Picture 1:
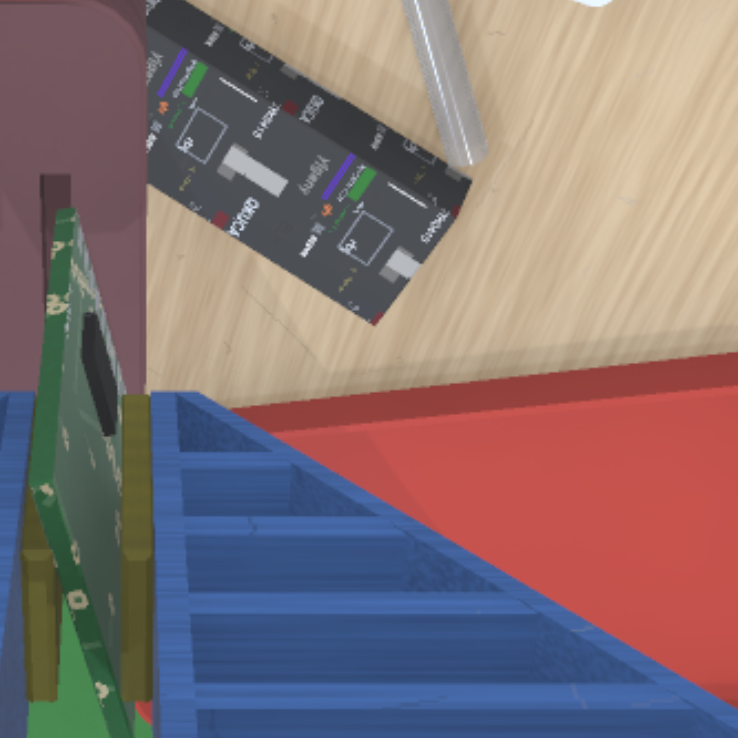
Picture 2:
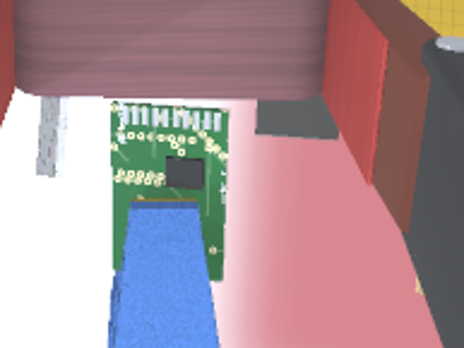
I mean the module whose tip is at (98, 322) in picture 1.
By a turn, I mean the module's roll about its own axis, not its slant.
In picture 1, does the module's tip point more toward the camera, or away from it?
away
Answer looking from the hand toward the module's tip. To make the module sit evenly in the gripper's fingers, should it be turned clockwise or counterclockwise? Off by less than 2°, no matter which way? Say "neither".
clockwise
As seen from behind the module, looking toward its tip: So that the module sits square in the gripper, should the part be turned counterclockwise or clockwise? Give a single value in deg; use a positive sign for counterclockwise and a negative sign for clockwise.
-13
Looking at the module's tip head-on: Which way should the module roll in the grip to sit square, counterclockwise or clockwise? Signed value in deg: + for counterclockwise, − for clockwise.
13
